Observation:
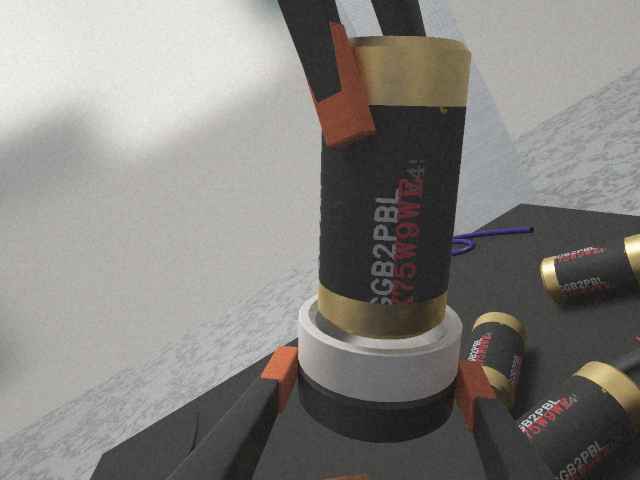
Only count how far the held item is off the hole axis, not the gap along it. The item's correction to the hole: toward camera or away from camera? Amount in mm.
Away from camera, 4.7 mm.
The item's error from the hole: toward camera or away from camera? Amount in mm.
Toward camera, 4.7 mm.
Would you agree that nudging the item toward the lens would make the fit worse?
Yes
